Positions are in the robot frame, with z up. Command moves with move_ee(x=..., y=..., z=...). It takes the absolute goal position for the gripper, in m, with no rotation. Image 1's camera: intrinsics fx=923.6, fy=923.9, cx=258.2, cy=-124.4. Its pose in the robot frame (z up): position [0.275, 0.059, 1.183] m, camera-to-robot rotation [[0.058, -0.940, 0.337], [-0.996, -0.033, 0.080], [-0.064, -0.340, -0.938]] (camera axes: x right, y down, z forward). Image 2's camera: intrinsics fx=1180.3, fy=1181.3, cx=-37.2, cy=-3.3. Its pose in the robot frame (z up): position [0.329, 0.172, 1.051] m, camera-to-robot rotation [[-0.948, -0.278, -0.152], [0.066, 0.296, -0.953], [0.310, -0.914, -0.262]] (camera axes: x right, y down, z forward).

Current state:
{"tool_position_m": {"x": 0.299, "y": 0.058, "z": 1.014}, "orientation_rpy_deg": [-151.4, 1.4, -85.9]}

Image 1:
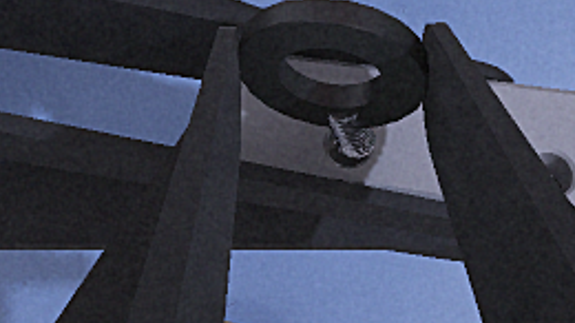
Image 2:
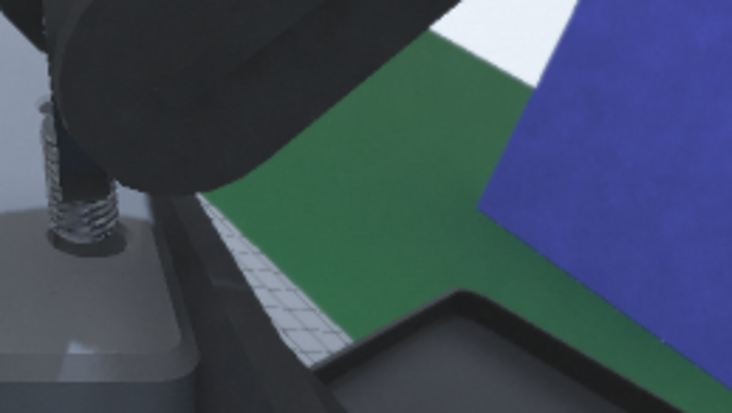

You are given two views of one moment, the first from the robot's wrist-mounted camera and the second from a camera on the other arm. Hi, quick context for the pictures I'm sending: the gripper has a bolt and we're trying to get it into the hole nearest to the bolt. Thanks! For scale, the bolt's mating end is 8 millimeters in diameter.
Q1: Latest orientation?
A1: [-151.4, 1.4, -85.9]

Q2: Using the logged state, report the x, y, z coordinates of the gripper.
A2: {"x": 0.299, "y": 0.058, "z": 1.014}
